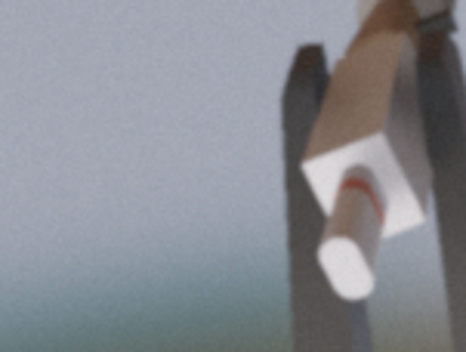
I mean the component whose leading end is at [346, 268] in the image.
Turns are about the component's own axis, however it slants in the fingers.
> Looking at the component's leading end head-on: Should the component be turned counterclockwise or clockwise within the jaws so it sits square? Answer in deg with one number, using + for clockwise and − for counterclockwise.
17
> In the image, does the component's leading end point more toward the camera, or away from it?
Toward
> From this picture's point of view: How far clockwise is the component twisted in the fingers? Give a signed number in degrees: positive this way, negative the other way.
-17
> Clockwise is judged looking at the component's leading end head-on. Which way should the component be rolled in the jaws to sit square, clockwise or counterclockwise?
Clockwise
